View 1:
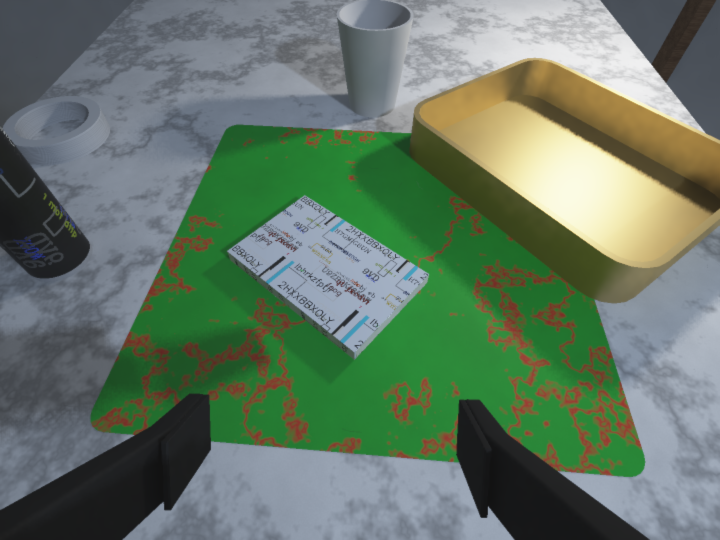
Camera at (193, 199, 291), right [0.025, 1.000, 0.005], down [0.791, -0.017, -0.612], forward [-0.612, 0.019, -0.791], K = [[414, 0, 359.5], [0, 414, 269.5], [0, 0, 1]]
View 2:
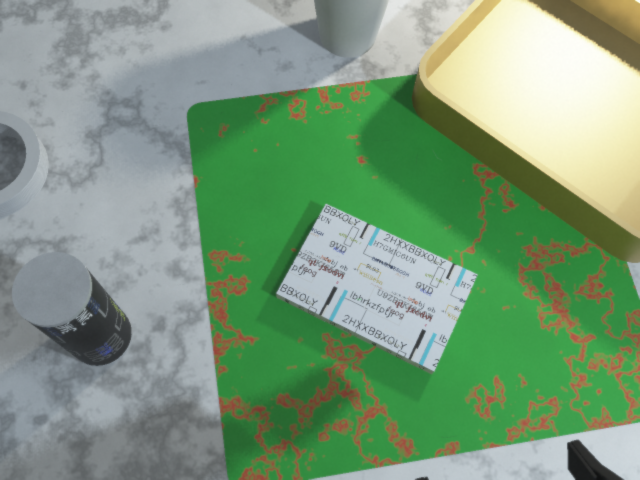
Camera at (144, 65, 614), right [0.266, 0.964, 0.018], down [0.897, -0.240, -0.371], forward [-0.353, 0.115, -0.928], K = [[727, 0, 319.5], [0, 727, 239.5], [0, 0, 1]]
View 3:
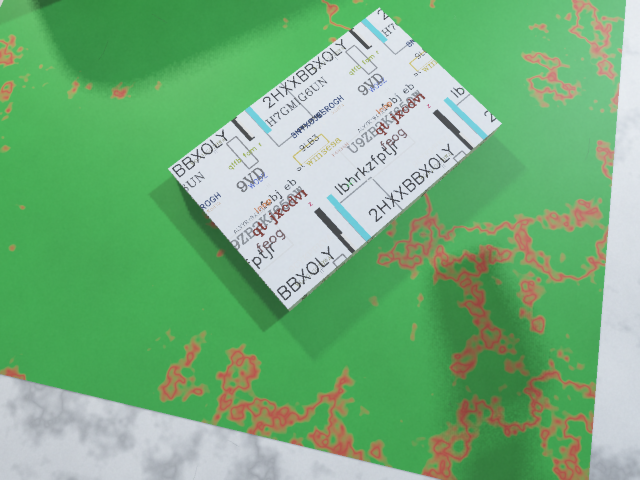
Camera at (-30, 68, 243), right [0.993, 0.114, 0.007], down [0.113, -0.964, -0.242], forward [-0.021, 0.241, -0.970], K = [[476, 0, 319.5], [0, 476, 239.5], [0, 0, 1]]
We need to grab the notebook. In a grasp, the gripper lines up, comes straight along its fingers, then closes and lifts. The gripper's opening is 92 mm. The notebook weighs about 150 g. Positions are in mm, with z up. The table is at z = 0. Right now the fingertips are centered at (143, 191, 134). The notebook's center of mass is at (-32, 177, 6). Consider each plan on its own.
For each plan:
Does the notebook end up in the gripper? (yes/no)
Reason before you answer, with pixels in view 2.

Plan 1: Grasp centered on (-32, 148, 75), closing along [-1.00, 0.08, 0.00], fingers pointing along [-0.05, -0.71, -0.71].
Open fingertips: (338, 215) and (362, 324)
Their height above the table: 75 mm
Way in: clear.
Between the pads: nothing. They close 77 mm to the side of it.
Answer: no

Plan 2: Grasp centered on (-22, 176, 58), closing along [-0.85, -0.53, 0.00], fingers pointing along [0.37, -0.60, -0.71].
Open fingertips: (343, 241) and (429, 315)
Their height above the table: 58 mm
Way in: clear.
Between the pads: nothing. They close 53 mm short of it.
Answer: no
